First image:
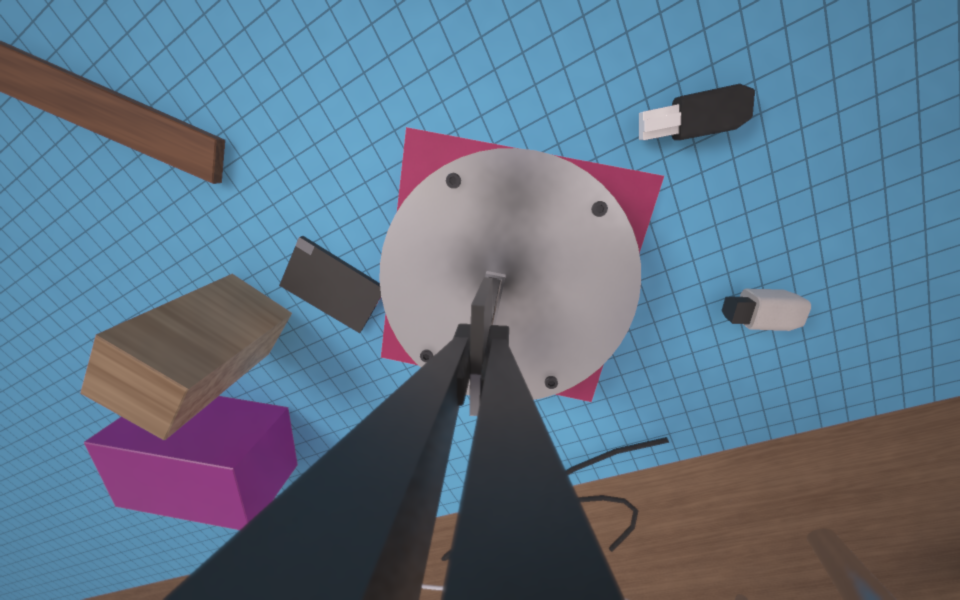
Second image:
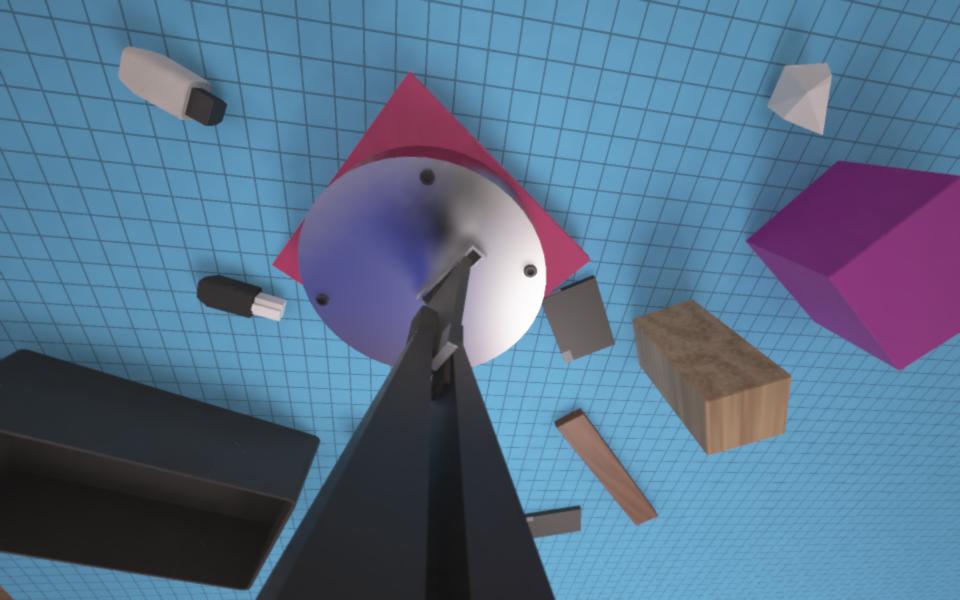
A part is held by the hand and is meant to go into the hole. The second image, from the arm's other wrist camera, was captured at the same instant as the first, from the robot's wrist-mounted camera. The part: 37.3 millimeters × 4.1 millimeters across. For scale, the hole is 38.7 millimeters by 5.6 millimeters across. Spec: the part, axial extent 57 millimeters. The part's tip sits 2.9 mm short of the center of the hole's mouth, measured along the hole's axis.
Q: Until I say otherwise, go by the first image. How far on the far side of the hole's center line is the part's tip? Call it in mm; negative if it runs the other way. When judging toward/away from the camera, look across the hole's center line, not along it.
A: -2

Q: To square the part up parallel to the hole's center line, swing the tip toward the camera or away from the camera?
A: Toward

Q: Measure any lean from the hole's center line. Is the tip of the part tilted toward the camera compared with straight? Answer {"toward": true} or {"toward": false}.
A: {"toward": false}

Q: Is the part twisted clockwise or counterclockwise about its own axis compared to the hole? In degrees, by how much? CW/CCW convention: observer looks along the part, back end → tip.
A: 10° counterclockwise

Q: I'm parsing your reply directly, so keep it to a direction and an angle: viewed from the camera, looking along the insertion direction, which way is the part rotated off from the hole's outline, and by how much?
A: counterclockwise 10°
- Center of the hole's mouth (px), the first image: (486, 317)
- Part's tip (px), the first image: (487, 316)
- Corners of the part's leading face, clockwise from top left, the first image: (483, 277), (492, 277), (490, 353), (482, 353)
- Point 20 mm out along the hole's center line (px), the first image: (483, 332)
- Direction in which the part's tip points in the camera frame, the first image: [0.08, -0.21, 0.98]
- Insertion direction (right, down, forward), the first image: [0.09, -0.28, 0.95]
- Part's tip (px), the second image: (447, 284)
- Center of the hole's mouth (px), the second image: (450, 279)
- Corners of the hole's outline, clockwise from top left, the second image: (421, 300), (472, 250), (481, 258), (429, 306)
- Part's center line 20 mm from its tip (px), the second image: (441, 310)
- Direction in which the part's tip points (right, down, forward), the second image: [0.06, -0.60, 0.80]
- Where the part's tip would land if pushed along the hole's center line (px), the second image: (448, 281)
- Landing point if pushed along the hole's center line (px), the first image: (487, 314)

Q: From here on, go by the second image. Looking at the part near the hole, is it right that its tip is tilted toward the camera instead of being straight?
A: Yes
